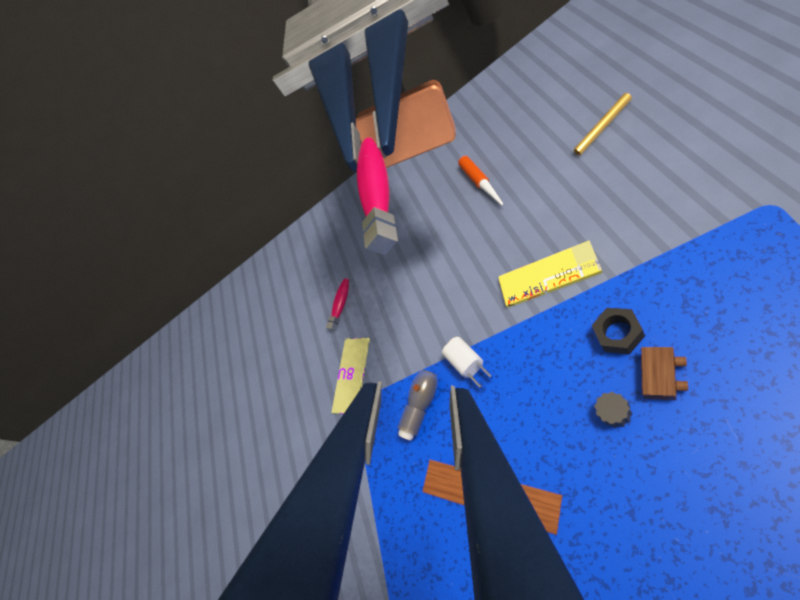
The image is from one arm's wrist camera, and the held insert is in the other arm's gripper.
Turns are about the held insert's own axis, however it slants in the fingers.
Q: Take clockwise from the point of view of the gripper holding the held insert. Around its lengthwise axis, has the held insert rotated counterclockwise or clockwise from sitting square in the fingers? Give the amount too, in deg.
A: clockwise, 30.5 degrees
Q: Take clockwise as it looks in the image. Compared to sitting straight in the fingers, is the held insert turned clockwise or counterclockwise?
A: counterclockwise
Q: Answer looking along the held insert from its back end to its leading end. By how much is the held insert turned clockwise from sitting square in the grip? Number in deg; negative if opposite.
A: 30.5
